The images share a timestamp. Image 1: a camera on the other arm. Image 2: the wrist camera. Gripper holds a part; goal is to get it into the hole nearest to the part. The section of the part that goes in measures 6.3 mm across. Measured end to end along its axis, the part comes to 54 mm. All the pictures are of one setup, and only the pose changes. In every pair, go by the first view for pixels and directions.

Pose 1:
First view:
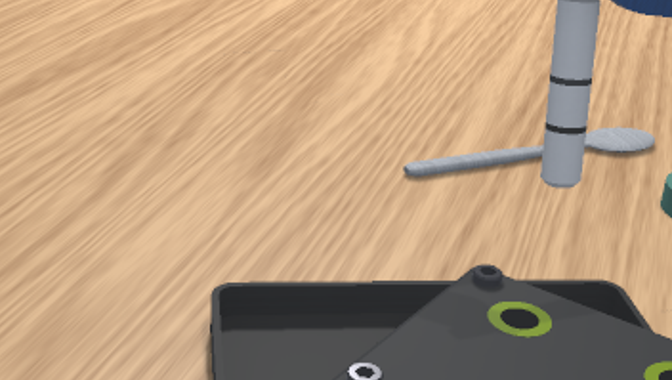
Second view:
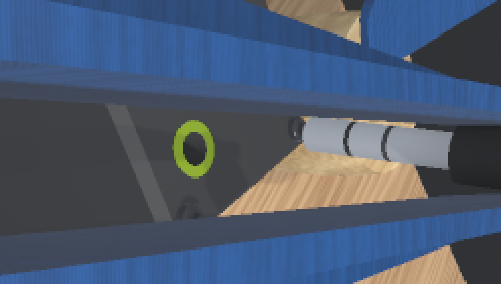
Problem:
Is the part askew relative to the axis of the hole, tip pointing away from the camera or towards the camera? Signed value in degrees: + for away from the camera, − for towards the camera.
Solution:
-7
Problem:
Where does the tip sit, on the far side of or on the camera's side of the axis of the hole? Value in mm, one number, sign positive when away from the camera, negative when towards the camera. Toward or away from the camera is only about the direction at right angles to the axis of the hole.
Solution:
-0.6
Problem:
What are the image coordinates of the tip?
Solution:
[560, 183]
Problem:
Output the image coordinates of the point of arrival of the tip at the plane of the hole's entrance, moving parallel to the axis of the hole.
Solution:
[534, 323]

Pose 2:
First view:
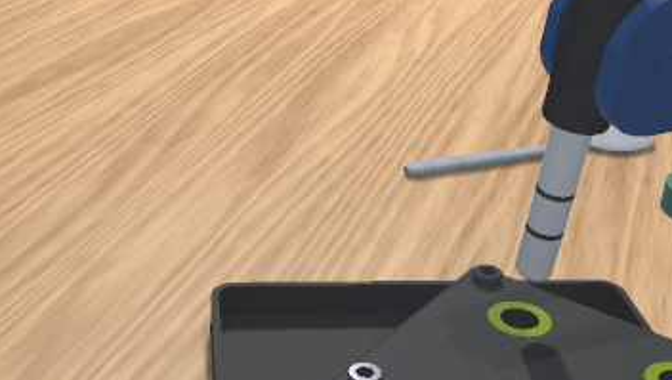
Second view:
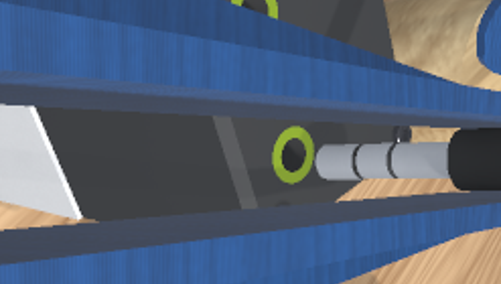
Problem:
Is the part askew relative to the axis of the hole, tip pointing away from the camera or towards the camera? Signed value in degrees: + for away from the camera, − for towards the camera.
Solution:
7
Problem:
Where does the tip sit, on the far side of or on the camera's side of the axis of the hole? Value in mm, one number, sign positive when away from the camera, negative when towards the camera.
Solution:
1.1
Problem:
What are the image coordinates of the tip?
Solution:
[532, 273]
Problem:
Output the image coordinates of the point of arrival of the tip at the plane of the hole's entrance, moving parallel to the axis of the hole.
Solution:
[524, 316]

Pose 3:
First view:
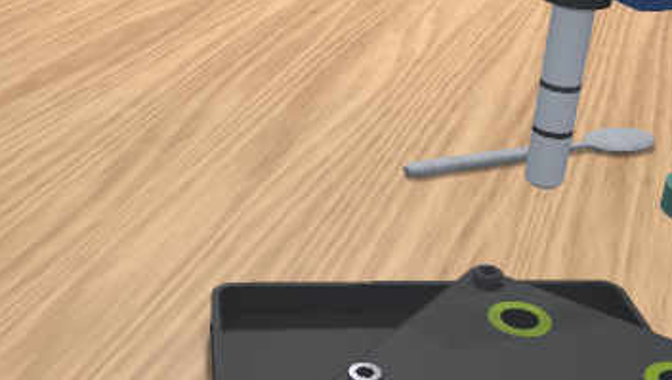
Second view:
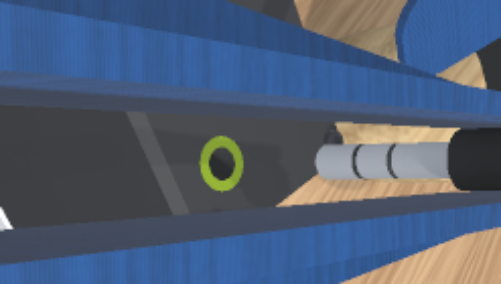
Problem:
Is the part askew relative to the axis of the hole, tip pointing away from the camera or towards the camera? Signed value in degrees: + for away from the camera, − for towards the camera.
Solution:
0
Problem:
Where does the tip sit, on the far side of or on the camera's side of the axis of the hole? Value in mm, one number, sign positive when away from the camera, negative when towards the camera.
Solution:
0.0
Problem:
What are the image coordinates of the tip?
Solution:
[543, 183]
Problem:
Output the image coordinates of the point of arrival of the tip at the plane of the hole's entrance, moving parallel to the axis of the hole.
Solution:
[519, 318]

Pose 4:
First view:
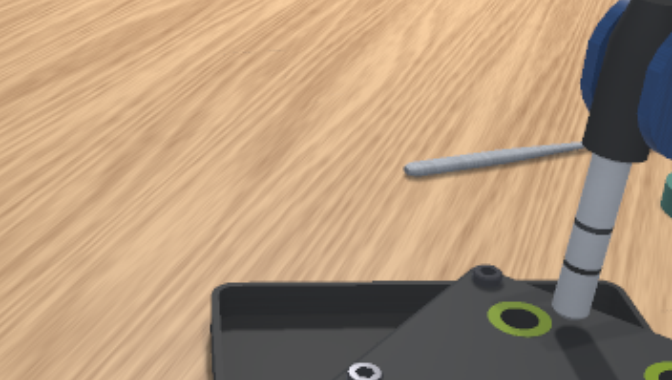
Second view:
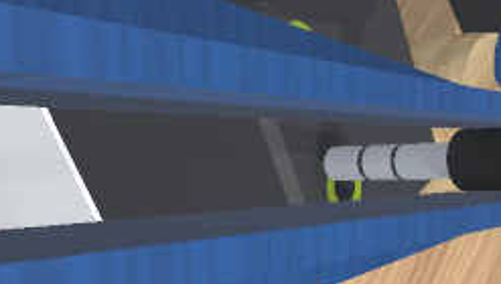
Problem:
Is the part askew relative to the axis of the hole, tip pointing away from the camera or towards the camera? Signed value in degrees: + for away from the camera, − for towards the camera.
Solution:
-3
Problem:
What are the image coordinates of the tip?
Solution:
[569, 313]
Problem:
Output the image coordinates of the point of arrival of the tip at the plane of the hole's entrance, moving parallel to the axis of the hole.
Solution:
[566, 324]

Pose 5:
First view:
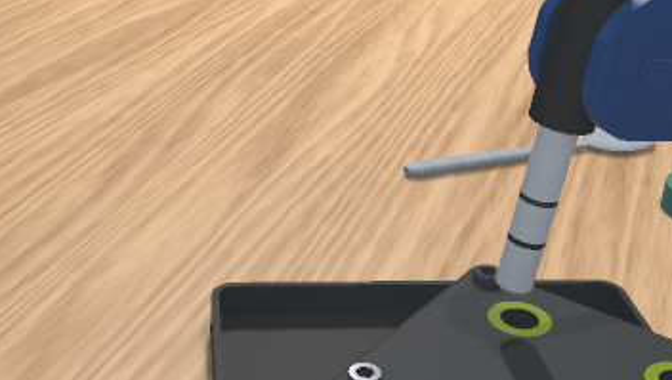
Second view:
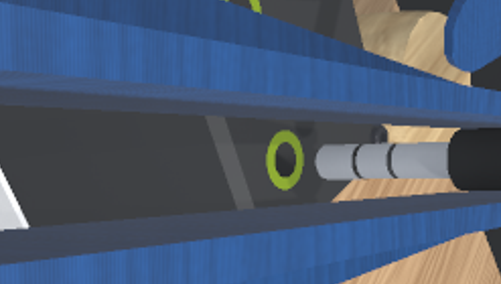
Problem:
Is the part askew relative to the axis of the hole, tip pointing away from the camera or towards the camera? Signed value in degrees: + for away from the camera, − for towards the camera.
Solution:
-3
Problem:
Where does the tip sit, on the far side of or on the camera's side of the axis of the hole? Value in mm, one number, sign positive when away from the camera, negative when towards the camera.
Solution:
-1.5
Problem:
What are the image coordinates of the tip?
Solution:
[512, 288]
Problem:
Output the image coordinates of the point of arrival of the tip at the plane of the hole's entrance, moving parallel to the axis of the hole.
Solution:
[506, 321]
